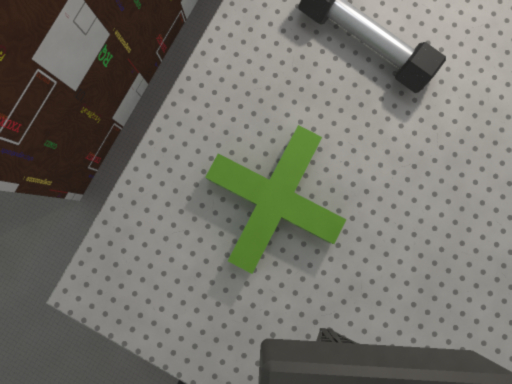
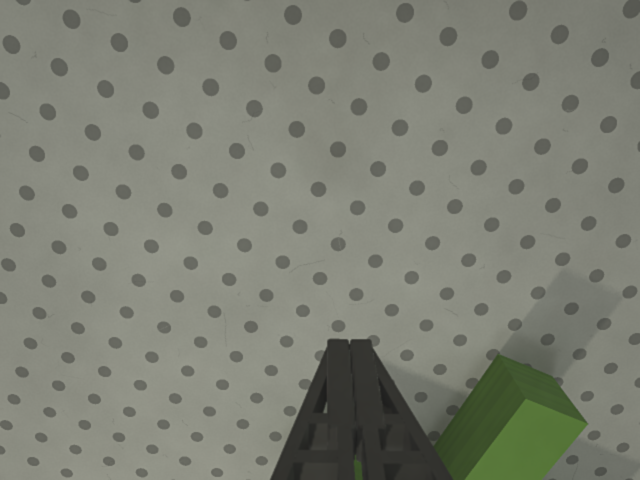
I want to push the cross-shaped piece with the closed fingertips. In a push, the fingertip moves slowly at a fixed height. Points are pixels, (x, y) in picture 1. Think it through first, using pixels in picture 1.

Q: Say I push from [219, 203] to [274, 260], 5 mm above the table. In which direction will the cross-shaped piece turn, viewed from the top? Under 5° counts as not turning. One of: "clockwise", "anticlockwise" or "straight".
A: Center of mass: [274, 199]
Looking along the push, its line passes 46 mm right of the center of mass.
Pushing on the right turns it counterclockwise.
Answer: anticlockwise
